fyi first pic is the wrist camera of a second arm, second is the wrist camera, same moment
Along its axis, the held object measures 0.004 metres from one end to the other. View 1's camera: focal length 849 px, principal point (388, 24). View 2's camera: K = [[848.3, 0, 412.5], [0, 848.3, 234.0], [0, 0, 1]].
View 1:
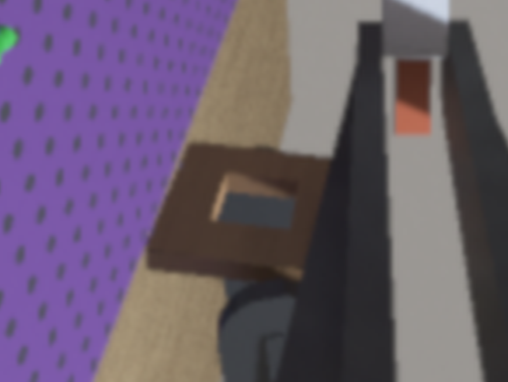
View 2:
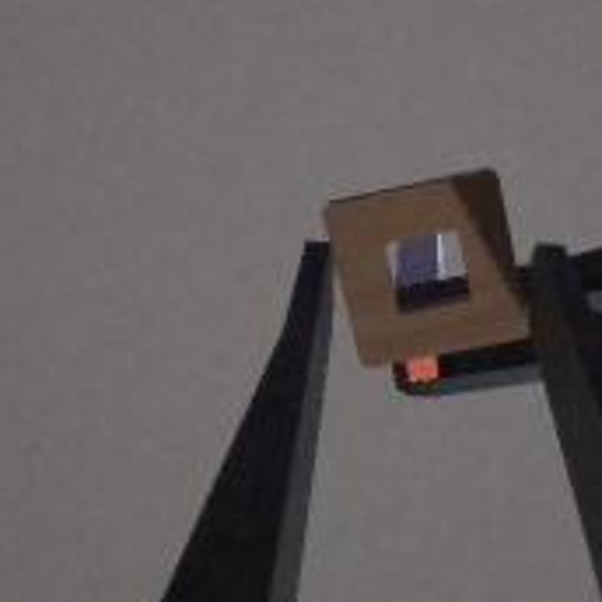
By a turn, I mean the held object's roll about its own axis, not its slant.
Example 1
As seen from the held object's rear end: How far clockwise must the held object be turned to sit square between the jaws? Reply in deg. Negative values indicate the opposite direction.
14
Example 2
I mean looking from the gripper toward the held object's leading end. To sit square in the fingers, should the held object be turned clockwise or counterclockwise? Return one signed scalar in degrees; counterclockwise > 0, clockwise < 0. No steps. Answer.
-14
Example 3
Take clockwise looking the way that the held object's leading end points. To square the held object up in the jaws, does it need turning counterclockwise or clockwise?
clockwise
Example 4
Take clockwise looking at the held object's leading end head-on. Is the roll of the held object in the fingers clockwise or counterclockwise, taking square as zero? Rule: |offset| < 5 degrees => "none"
clockwise
